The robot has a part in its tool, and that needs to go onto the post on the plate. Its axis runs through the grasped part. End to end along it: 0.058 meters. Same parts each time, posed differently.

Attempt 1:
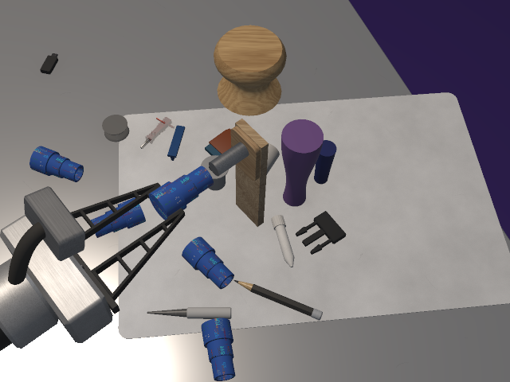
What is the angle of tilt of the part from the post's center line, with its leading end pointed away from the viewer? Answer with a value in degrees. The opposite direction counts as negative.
1
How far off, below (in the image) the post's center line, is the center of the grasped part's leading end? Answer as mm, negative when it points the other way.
1.2
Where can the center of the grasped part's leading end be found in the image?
[206, 175]
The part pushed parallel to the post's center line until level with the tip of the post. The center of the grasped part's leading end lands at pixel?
[213, 170]

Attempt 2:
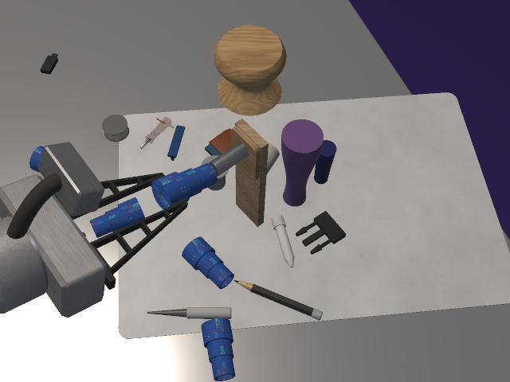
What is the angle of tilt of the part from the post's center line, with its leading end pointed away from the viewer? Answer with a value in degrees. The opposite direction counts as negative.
12
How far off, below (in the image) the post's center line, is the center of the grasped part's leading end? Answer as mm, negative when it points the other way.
1.8
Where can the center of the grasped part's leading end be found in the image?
[210, 173]
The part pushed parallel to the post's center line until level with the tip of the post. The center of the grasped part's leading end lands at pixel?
[214, 170]

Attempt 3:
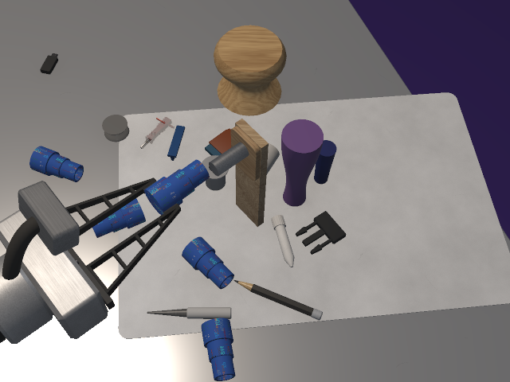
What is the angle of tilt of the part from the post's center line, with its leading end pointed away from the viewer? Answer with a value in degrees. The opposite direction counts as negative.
-2
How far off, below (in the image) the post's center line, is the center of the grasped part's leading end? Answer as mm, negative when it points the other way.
-6.5
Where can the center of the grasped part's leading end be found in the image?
[202, 168]
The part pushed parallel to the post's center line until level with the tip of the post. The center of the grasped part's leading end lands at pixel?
[210, 163]

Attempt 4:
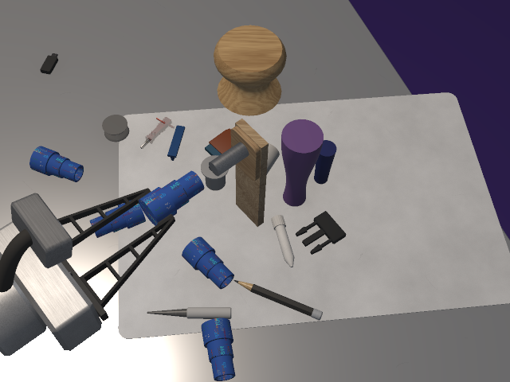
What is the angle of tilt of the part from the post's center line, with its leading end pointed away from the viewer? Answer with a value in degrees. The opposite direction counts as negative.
0
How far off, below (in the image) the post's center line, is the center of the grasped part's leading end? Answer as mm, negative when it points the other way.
0.0
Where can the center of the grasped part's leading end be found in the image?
[197, 180]
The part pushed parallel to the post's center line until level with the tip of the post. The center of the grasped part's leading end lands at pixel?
[213, 169]
